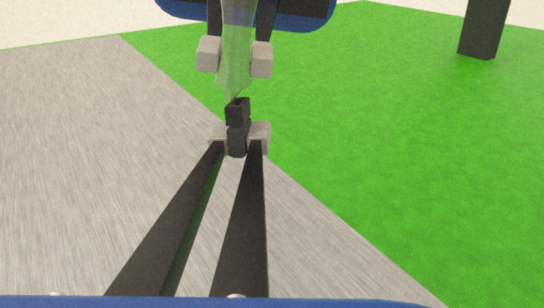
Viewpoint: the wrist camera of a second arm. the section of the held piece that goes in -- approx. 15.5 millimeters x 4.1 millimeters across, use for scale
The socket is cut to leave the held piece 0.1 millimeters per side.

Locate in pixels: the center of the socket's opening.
(237, 101)

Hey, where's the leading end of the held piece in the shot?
(232, 95)

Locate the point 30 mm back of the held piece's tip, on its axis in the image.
(237, 29)

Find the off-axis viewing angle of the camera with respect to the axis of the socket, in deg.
78 degrees

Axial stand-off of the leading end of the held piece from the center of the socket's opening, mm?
2.2 mm

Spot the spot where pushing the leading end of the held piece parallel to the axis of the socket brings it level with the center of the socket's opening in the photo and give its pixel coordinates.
(232, 100)

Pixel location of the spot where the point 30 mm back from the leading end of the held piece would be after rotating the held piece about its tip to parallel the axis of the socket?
(226, 24)

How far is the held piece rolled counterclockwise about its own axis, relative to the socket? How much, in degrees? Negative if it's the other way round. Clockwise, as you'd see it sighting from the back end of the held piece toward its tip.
-11

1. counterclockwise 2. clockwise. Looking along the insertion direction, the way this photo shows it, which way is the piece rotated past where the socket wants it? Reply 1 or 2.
2

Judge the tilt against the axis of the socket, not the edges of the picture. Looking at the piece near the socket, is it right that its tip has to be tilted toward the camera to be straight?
Yes

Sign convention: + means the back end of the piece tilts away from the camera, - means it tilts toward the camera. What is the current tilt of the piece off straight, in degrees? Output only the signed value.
-18

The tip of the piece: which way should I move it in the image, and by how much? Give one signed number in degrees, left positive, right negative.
-8°

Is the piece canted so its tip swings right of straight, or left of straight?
Left

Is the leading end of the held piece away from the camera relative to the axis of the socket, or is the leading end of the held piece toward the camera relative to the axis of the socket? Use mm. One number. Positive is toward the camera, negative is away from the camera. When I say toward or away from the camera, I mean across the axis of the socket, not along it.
-2.1
